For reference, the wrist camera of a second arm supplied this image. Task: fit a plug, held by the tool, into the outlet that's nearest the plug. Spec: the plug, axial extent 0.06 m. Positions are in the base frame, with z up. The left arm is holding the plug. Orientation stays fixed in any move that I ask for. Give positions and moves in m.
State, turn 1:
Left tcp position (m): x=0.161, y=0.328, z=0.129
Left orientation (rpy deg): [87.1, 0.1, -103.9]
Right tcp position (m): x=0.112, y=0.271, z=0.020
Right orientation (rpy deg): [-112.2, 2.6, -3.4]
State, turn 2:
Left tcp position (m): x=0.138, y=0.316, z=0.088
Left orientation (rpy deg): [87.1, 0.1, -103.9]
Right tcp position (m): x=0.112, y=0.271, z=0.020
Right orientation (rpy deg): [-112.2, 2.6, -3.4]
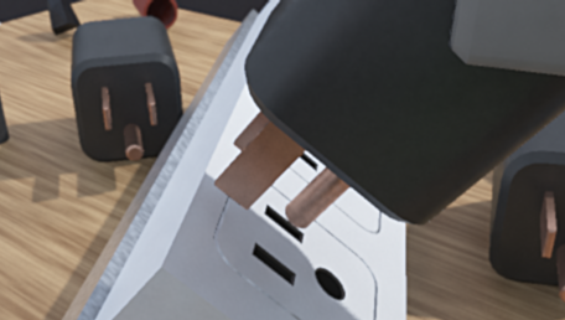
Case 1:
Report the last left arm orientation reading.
[87.1, 0.1, -103.9]
